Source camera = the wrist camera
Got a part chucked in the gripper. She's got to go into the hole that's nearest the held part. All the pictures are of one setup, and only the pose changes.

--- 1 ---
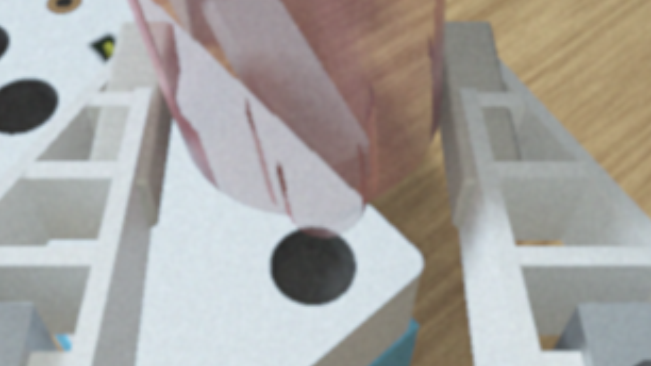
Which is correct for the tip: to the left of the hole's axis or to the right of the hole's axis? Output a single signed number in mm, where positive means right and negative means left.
2.0
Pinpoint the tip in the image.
(326, 201)
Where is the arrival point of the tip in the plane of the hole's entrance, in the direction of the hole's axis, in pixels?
(324, 264)

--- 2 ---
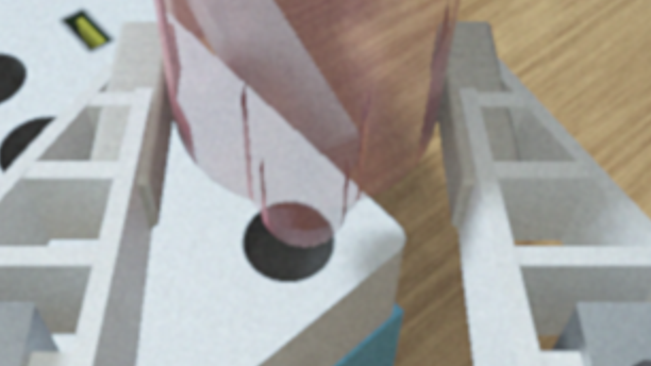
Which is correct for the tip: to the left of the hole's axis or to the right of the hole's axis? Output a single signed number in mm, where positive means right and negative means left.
2.6
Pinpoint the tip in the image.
(304, 211)
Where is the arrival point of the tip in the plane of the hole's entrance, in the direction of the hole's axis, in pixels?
(304, 247)

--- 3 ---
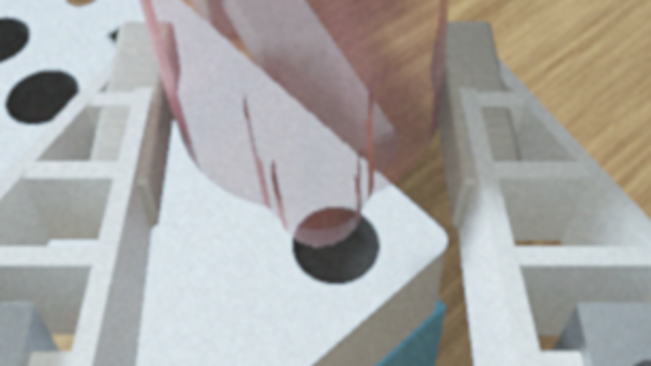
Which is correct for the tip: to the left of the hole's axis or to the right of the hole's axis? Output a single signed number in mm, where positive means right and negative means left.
-2.4
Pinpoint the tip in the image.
(320, 210)
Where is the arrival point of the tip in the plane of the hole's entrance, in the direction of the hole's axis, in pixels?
(323, 266)

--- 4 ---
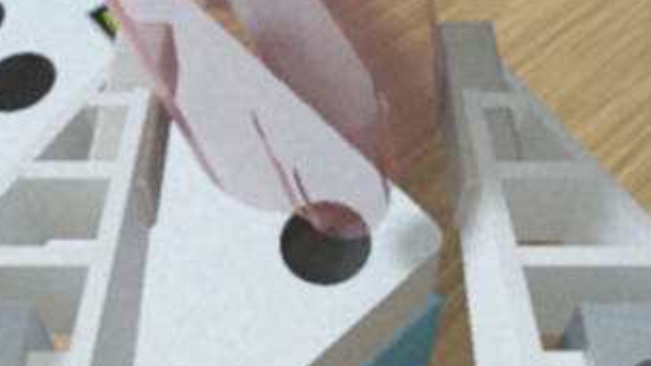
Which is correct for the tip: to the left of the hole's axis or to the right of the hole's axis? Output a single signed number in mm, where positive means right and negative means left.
4.3
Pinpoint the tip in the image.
(349, 203)
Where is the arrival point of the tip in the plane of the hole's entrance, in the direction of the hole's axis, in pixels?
(350, 235)

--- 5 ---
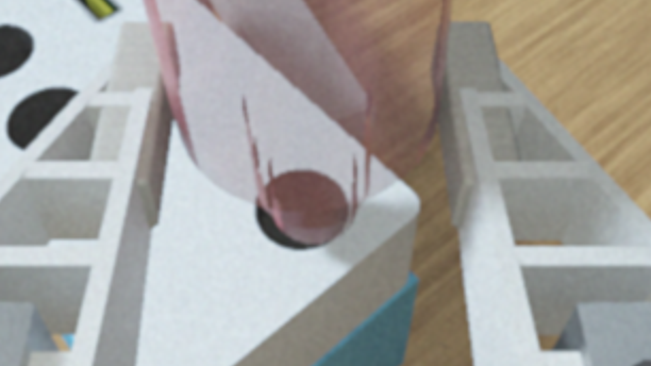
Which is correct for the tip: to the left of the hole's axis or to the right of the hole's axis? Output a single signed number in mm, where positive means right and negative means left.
2.2
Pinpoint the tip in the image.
(315, 208)
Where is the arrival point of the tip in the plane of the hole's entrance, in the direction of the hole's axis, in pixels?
(315, 226)

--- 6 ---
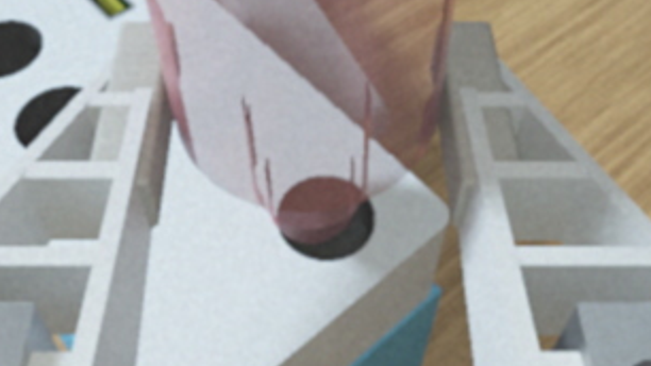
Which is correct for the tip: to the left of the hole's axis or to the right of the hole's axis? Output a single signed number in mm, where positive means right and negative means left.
-2.3
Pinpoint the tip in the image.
(311, 208)
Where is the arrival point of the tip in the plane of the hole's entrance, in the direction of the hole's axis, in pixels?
(311, 212)

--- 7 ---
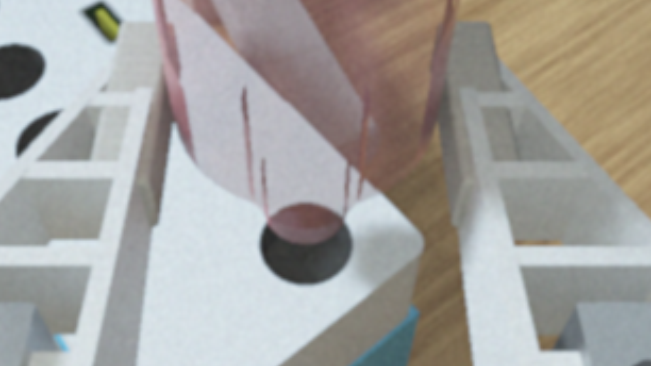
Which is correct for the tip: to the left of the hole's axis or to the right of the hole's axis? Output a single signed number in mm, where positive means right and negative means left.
0.0
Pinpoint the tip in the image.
(305, 208)
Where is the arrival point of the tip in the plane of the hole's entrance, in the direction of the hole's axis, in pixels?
(305, 241)

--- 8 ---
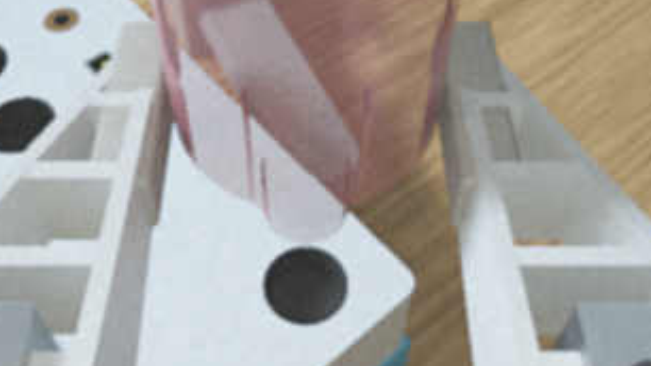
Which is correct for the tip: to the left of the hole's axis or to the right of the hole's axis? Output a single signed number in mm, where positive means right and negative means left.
0.0
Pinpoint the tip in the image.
(305, 208)
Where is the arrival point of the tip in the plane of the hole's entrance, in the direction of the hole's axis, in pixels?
(305, 284)
